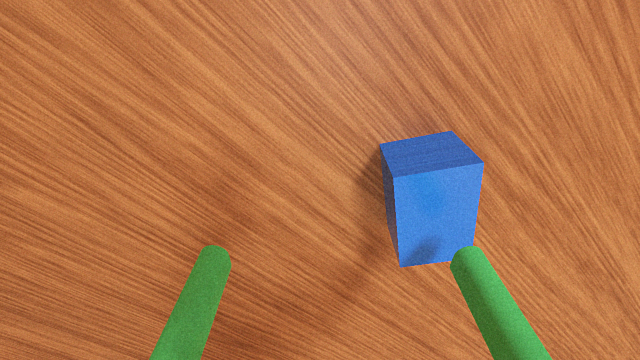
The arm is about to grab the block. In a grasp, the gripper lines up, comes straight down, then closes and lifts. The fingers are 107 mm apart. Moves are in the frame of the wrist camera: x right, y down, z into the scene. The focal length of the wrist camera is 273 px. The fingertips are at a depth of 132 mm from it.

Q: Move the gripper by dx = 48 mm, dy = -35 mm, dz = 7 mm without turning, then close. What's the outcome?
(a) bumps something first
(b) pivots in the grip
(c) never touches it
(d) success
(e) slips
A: d
